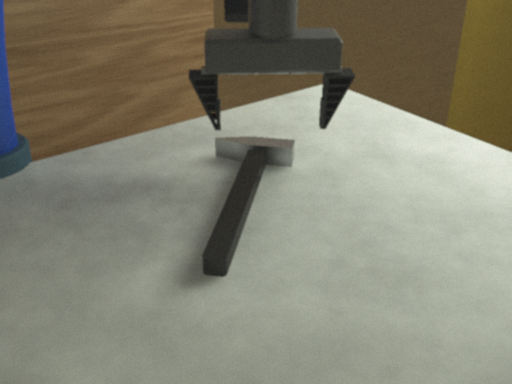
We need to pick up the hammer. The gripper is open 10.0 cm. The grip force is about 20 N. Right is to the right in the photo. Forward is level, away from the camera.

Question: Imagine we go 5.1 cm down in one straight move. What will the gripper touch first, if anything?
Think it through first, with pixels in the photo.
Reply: Path of the gripper's tip: (270, 127) to (269, 172)
Height above the table: 4.5 cm to -0.7 cm
After 4.5 cm, a finger hits the table at (316, 164).
Answer: The table
